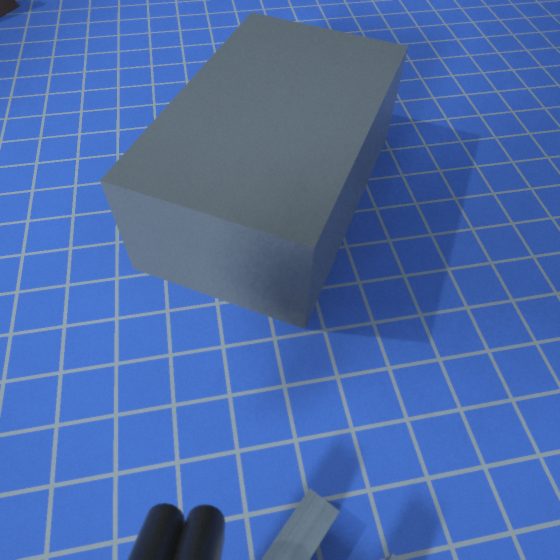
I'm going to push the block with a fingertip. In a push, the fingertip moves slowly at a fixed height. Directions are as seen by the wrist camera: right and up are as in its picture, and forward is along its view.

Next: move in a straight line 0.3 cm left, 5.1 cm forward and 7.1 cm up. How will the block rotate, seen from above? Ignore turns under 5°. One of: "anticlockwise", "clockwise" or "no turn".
clockwise

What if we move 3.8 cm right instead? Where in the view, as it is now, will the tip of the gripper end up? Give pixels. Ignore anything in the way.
(373, 522)

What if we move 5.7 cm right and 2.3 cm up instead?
(463, 408)

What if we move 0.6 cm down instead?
(187, 553)
